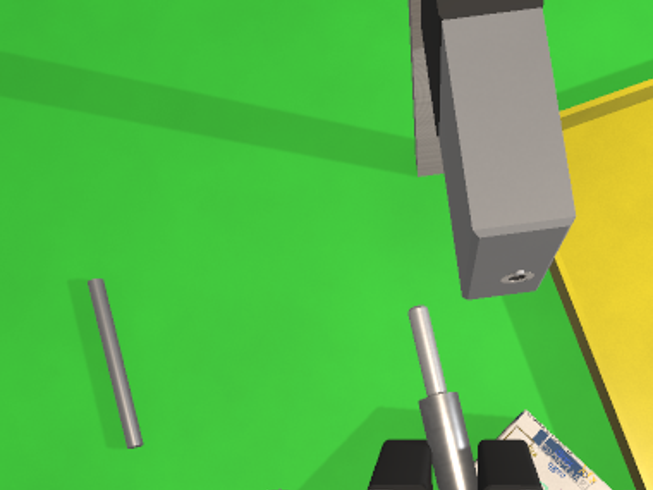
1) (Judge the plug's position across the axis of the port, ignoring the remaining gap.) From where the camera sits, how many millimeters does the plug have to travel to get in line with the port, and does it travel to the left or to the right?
22 mm, to the right
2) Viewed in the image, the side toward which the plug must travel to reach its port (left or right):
Right
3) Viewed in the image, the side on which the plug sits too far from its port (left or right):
Left
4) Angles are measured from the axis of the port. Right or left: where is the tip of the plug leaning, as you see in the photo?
left
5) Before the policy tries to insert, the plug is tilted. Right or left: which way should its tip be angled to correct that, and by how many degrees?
Right, 5 degrees
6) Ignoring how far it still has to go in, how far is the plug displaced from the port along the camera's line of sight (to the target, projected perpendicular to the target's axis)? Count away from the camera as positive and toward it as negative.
-36 mm
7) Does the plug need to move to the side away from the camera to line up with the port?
Yes
